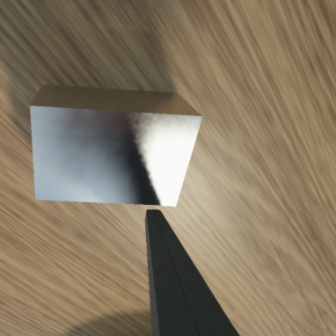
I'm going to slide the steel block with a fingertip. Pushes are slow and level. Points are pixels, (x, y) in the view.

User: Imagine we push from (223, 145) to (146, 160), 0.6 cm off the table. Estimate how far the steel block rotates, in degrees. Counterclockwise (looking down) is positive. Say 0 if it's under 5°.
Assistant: -11
